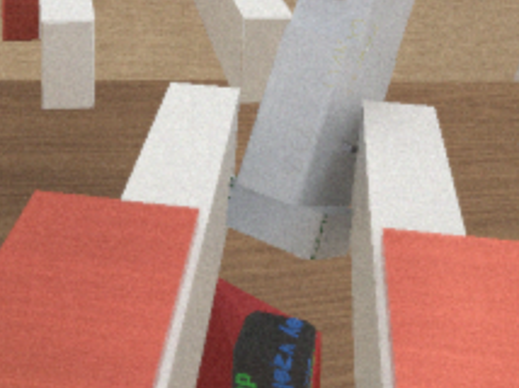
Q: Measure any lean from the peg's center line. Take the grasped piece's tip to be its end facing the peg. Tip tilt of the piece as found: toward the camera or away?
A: As found, the tip is tilted 21° toward the camera.

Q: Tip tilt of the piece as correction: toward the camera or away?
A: As correction, the tip should be tilted 21° away from the camera.

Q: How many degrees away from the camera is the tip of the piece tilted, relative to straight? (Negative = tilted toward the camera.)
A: -21°

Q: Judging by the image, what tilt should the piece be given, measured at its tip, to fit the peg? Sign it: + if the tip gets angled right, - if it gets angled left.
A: 13°

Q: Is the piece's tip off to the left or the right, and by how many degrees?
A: The left, 13°

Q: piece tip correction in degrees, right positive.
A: 13

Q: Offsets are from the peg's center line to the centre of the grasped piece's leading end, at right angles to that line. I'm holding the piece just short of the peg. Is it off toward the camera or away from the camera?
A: It's off away from the camera.

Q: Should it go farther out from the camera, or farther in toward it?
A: Farther in toward the camera, 3.7 mm.

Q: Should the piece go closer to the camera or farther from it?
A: Closer
